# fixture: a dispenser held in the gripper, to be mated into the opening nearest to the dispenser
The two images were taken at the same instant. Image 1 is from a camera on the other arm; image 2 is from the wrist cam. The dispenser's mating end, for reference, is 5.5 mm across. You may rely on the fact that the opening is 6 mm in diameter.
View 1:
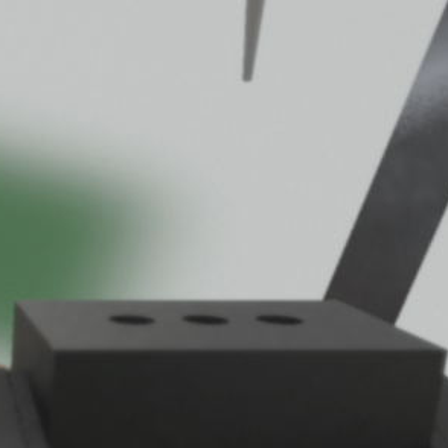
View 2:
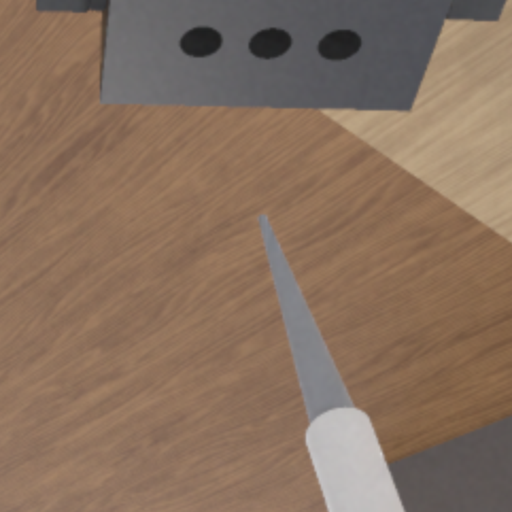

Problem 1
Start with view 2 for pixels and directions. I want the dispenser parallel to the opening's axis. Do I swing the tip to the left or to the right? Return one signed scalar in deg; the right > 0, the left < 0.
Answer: 11

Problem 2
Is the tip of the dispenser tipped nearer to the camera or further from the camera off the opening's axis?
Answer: further
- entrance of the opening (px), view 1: (205, 319)
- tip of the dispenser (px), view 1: (247, 80)
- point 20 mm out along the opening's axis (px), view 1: (223, 163)
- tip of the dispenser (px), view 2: (262, 217)
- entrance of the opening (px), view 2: (270, 43)
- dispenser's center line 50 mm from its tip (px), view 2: (354, 478)
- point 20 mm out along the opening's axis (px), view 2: (273, 158)
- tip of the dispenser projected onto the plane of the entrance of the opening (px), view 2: (257, 43)
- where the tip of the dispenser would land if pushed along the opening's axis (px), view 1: (218, 319)

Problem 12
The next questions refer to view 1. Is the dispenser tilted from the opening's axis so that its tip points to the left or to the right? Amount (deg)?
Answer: right, 1 deg
